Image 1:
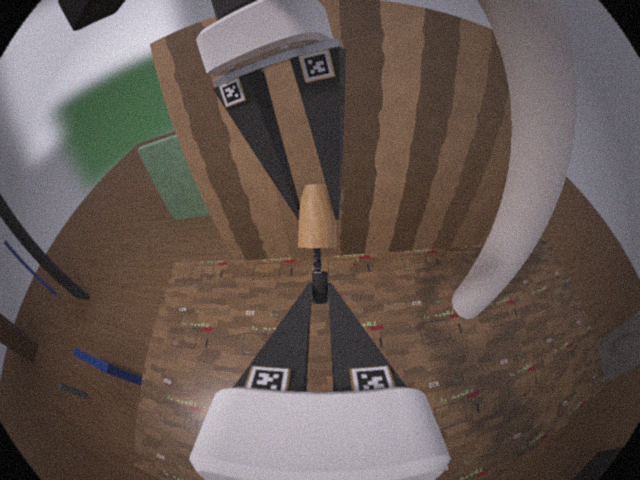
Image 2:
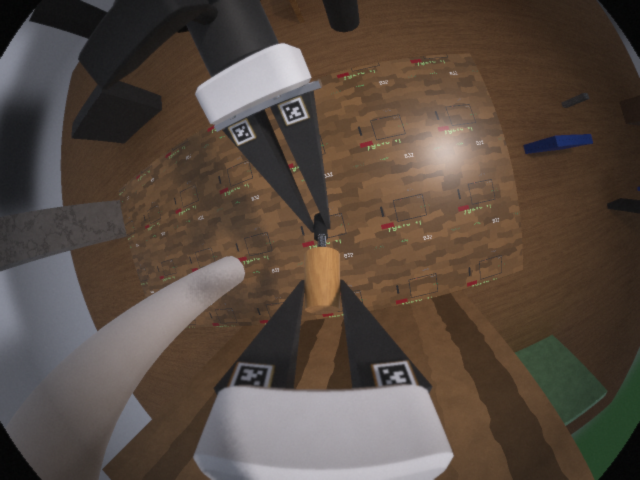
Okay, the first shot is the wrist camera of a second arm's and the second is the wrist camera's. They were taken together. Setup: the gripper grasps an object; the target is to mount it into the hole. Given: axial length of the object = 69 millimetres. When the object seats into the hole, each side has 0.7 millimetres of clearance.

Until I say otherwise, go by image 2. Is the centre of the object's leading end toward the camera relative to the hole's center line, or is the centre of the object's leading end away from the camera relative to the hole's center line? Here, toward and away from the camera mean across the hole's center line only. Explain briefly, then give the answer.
Image 2: tip at [321, 236], hole at [320, 238]
Image 1: tip at [317, 272], hole at [319, 272]
Let g be the gap along the axis, d the offset away from image 2's camera, and s the offset to the right in image 2
s ≈ 0.9 mm
In image 2 it looks -1.9 mm out along the axis: 0.84 g + 0.54 d = -1.9
In image 1 it looks -0.3 mm out along the axis: 0.99 g + 0.13 d + 0.05 s = -0.3
Solving: g = 0.1 mm, d = -3.7 mm
Answer: toward

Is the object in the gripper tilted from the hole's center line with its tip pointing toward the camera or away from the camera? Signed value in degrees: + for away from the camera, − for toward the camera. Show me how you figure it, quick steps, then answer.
If it were straight, the object would be seen about 57° from end-on
It's seen about 57° from end-on
Its rear end leans 57 - 57 = 0°
Answer: 0
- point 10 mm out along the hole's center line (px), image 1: [319, 260]
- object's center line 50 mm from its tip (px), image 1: [317, 210]
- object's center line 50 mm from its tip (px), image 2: [322, 287]
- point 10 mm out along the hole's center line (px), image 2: [320, 247]
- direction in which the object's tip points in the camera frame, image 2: [0.00, -0.85, 0.53]
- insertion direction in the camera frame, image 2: [0.00, -0.85, 0.53]
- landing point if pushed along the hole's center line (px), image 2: [321, 235]
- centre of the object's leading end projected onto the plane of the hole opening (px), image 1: [317, 272]
